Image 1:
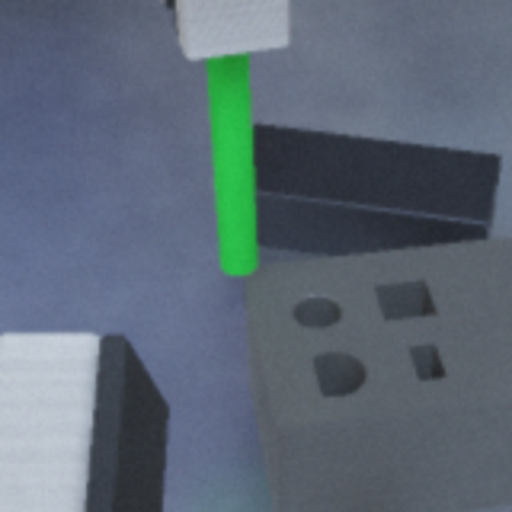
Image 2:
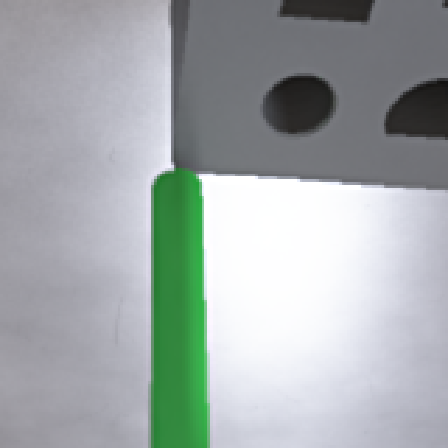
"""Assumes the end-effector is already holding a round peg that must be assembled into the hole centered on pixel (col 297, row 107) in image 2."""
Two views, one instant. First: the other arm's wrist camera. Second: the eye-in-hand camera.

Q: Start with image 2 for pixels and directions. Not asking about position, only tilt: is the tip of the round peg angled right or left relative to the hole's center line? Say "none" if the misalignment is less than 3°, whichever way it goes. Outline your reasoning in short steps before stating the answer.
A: Tip at (177, 184)
30 mm back along its center line: (179, 338)
If it were straight, that would be at (179, 338)
The difference has a component of 0.0 px left
At about 6.62 px/mm, that's 0.0 / 6.62 = 0.0 mm
Its tail end leans asin(0.0 / 30) = 0° that way
So: none

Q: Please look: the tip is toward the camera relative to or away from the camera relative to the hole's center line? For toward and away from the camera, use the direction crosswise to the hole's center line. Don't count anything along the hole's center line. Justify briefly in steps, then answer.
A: Image 2: tip at (177, 184), hole at (297, 107)
Image 1: tip at (239, 266), hole at (317, 310)
Let g be the gap along the axis, d the offset away from image 2's camera, and s the offset to the right in image 2
s ≈ -19.4 mm
In image 2 it looks 8.1 mm out along the axis: 0.67 g + 0.74 d + 0.08 s = 8.1
In image 1 it looks 10.3 mm out along the axis: 0.74 g - 0.25 d - 0.62 s = 10.3
Solving: g = 1.6 mm, d = 11.6 mm
So: away
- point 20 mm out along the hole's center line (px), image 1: (317, 240)
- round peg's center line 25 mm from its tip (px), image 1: (234, 177)
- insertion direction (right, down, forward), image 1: [-0.03, 0.76, 0.65]
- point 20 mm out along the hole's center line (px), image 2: (307, 212)
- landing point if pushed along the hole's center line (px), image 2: (177, 177)
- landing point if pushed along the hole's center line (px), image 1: (239, 271)
